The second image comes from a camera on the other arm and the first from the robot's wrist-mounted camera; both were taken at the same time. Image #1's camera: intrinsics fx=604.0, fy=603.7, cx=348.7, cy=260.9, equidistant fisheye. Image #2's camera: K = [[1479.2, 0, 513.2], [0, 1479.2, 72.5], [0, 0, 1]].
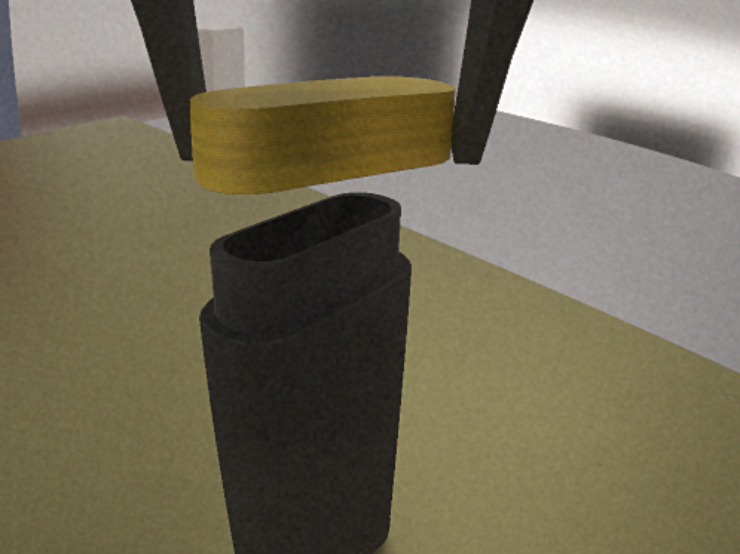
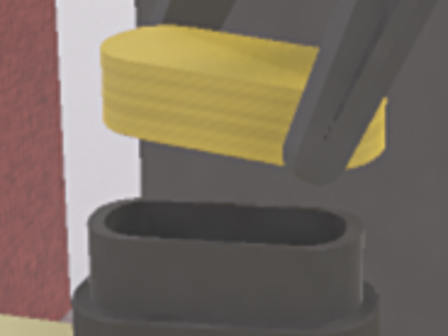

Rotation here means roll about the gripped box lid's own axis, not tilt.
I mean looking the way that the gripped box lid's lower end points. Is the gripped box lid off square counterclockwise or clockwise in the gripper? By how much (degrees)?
31° counterclockwise
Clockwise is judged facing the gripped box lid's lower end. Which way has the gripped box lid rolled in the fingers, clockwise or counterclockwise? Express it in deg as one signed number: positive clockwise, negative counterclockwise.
31
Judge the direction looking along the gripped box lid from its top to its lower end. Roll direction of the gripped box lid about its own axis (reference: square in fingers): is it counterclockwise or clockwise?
counterclockwise
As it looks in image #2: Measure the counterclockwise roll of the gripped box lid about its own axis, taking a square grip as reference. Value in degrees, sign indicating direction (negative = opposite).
31
